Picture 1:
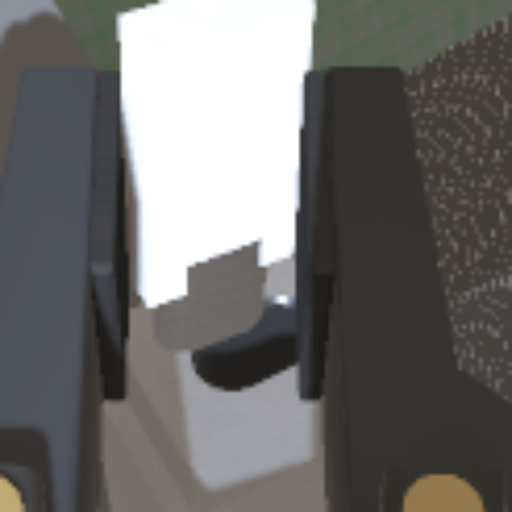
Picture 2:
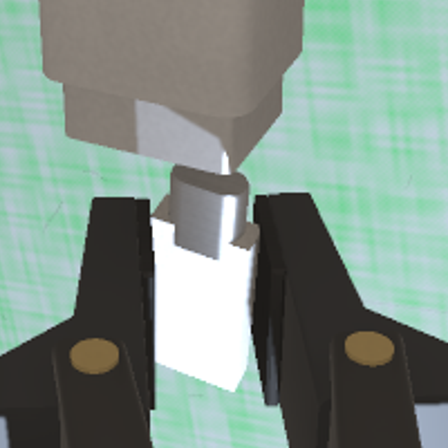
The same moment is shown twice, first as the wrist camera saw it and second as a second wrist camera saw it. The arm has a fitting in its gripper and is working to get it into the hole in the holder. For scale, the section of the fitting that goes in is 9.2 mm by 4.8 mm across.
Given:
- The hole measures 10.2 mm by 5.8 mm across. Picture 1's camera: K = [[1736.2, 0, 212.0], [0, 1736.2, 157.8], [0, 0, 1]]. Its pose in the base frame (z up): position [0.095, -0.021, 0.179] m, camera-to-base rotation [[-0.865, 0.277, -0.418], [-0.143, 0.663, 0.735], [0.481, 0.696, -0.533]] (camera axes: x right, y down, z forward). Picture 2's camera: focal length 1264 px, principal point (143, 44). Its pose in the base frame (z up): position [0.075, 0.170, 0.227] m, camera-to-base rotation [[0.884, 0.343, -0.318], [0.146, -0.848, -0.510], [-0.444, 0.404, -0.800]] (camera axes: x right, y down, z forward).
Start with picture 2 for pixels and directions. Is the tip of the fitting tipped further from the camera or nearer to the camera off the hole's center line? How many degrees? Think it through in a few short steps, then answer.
Tip at (210, 176)
30 mm back along its center line: (195, 356)
If it were straight, that would be at (209, 384)
The difference has a component of 25.8 px further from the camera
At about 5.42 px/mm, that's 25.8 / 5.42 = 4.8 mm
Its tail end leans asin(4.8 / 30) = 9° that way, so its tip points nearer to the camera
So: 9 degrees nearer
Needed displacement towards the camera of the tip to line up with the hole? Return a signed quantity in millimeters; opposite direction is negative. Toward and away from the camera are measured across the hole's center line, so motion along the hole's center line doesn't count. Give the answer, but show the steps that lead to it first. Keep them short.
Picture 2: tip at (210, 176), hole at (174, 122)
Picture 1: tip at (207, 320), hole at (256, 342)
Let g be the gap along the axis, d the offset away from picture 2's camera, and s the offset to the right in picture 2
s ≈ 3.9 mm
In picture 2 it looks 6.1 mm out along the axis: 0.87 g - 0.5 d + 0.01 s = 6.1
In picture 1 it looks 1.7 mm out along the axis: 0.51 g + 0.86 d - 0.08 s = 1.7
Solving: g = 6.2 mm, d = -1.3 mm
So: -1.3
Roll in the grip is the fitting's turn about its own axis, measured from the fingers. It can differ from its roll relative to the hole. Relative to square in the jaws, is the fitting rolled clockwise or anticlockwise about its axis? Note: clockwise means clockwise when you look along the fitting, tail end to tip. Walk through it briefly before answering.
Across its tip, its midline runs from (175, 165) to (246, 188)
Square in the fingers, that would run from (171, 176) to (248, 176)
So it's rolled about 28° anticlockwise
So: anticlockwise
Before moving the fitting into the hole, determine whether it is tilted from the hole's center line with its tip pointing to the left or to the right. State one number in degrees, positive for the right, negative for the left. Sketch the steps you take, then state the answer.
Tip at (210, 176)
30 mm back along its center line: (195, 356)
If it were straight, that would be at (209, 384)
The difference has a component of 13.5 px to the left
At about 8.06 px/mm, that's 13.5 / 8.06 = 1.7 mm
Its tail end leans asin(1.7 / 30) = 3° that way, so its tip points to the right
So: 3
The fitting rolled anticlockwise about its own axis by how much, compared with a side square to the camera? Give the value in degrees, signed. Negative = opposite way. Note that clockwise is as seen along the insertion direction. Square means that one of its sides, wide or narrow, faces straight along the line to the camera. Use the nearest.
20
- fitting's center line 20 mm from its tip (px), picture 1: (213, 132)
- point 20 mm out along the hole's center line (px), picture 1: (256, 199)
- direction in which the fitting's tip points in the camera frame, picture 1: [-0.02, 0.72, 0.69]
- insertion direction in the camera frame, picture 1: [0.02, 0.60, 0.80]
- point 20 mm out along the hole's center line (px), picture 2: (176, 269)
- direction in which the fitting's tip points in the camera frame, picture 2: [0.03, -0.81, -0.58]
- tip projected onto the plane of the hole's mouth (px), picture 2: (210, 128)
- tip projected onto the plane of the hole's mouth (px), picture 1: (209, 361)
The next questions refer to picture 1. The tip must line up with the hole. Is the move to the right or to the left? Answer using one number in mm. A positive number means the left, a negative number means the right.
-3.8
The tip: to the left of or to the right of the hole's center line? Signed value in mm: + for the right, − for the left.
-3.8
